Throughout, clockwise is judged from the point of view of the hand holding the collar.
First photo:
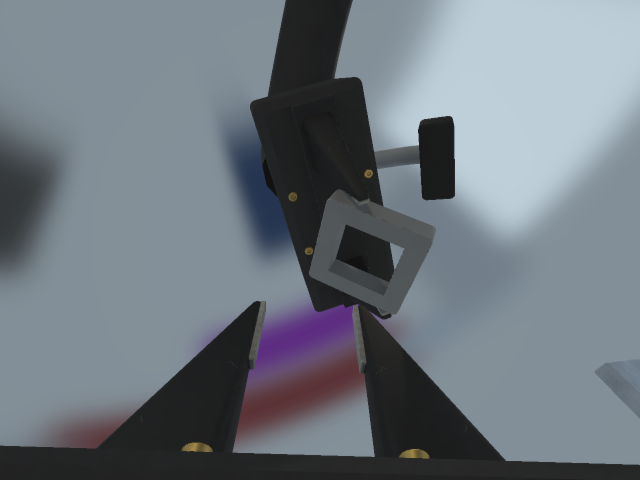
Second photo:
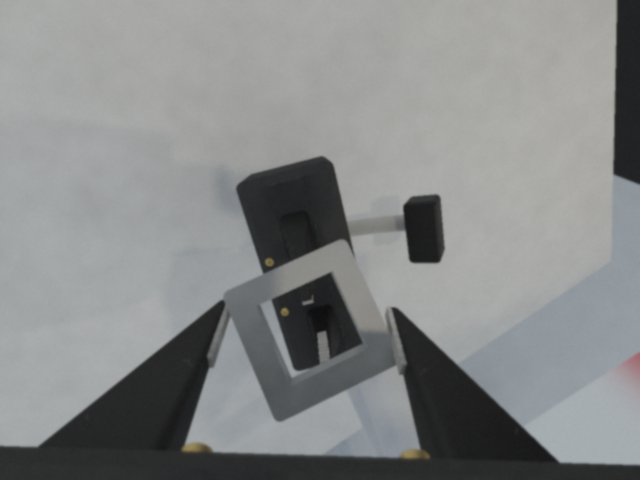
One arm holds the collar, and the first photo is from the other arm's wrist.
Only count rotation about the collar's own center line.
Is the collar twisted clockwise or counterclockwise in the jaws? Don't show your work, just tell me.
counterclockwise
